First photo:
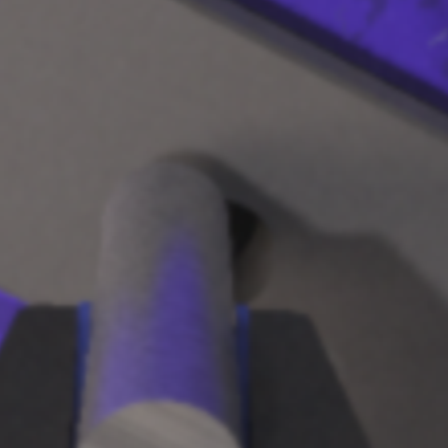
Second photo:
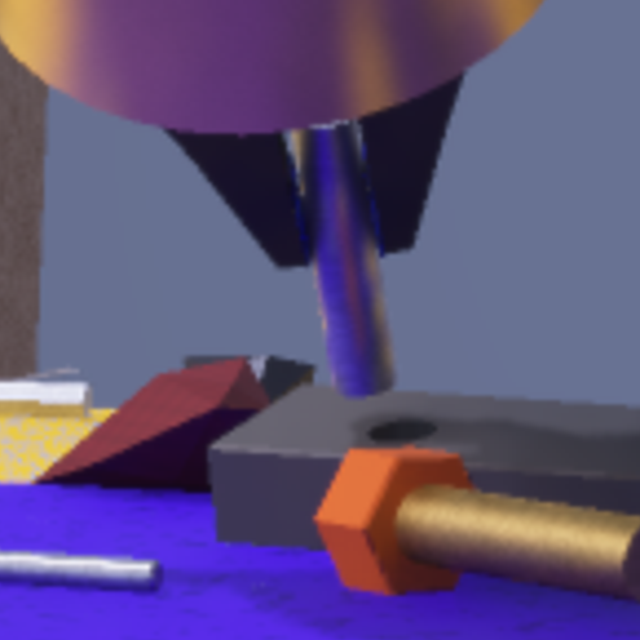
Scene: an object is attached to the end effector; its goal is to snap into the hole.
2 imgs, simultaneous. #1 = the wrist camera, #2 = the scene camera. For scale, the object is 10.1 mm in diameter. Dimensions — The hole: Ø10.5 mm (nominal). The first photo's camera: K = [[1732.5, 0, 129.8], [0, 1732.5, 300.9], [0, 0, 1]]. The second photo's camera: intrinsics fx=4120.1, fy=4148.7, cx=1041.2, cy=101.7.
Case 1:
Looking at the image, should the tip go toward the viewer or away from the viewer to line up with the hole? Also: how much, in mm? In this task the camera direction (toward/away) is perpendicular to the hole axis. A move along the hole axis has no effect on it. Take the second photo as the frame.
5.3 mm toward
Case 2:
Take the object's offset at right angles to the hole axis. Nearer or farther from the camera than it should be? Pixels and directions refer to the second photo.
farther
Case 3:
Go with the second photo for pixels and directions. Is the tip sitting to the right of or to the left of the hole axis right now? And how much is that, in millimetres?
4.7 mm left
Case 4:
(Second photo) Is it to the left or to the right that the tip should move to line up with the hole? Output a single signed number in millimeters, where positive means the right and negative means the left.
4.7
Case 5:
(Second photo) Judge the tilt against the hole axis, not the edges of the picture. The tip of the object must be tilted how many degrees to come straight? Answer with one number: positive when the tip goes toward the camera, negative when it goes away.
+5°
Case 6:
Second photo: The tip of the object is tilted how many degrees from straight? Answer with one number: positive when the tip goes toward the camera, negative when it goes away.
-5°
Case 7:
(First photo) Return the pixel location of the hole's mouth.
(215, 257)
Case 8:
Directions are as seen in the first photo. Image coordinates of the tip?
(166, 219)
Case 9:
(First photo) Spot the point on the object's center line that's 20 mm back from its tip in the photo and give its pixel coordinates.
(163, 319)
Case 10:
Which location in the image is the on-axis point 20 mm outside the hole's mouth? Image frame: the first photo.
(238, 335)
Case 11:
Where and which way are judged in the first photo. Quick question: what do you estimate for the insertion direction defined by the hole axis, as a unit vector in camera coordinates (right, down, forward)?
[-0.04, -0.32, 0.95]
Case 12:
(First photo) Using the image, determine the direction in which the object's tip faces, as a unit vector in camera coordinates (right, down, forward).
[0.03, -0.40, 0.92]
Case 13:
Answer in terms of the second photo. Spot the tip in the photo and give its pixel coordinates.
(366, 383)
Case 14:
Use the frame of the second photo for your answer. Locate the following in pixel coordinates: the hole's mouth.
(402, 431)
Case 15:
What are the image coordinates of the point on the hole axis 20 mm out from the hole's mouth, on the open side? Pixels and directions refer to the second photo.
(391, 303)
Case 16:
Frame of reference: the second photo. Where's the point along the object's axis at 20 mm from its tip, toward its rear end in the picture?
(346, 260)
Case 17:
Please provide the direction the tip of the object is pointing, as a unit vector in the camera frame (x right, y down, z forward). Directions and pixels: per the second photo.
[0.09, 0.94, 0.34]
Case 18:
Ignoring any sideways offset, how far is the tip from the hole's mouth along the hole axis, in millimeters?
6.3 mm
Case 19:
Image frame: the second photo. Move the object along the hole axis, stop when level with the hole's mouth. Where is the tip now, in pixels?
(369, 423)
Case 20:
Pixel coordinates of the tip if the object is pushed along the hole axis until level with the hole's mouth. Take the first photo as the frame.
(161, 199)
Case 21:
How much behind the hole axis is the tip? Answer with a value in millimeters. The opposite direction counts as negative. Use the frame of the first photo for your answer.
-6.2
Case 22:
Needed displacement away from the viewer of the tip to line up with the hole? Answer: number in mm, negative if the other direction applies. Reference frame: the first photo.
6.2
